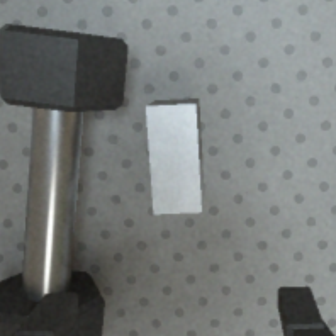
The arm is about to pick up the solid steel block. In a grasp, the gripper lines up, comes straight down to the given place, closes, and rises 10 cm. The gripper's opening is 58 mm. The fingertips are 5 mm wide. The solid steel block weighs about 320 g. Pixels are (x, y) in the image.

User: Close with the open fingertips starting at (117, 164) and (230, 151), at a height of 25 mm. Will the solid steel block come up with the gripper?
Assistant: Yes.
